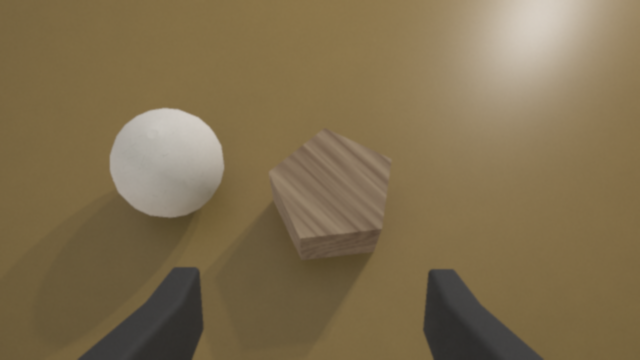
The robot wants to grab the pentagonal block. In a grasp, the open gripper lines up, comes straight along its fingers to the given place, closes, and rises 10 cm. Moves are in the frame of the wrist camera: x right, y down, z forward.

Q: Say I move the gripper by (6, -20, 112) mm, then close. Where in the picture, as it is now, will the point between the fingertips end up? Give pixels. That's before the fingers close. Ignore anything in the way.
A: (327, 210)

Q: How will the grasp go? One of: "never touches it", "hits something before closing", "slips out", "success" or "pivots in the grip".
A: success

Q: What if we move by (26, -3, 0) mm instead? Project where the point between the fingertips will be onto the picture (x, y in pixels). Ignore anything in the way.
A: (399, 292)

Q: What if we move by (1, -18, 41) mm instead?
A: (318, 227)

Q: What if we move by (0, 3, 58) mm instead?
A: (315, 274)

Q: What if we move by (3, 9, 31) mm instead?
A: (323, 303)

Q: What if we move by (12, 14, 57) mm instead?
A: (344, 299)

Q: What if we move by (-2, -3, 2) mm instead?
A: (307, 288)
